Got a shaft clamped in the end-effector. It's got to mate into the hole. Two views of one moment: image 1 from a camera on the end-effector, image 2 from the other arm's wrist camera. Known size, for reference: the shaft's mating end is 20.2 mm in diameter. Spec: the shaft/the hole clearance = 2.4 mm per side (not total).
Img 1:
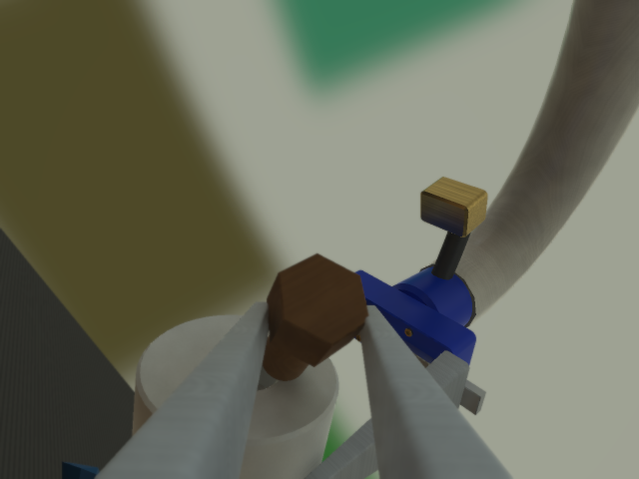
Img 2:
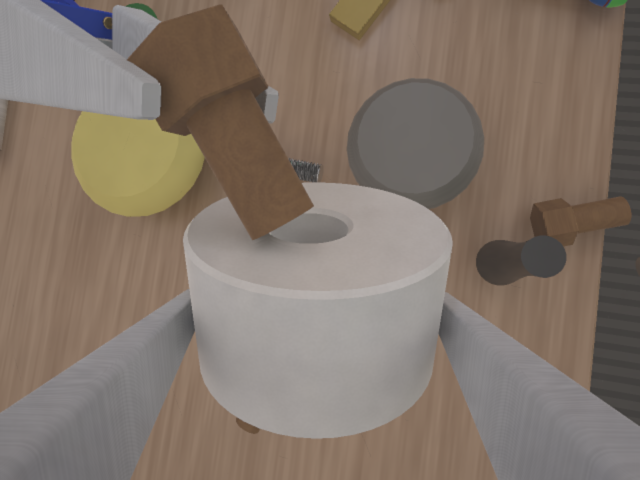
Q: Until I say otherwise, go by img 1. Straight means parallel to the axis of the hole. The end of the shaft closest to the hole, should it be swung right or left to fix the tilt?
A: It should be swung right.
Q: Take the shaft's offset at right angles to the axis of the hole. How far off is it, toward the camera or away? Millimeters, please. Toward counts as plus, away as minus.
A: -3 mm
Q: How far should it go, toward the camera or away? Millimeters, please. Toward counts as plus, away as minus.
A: +3 mm
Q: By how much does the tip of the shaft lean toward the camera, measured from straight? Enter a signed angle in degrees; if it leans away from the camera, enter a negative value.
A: -33°
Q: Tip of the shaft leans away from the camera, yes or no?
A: Yes
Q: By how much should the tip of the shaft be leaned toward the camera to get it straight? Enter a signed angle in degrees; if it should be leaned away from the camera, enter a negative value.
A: 33°
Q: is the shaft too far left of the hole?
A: no
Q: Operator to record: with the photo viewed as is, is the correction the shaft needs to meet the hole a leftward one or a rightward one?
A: Leftward
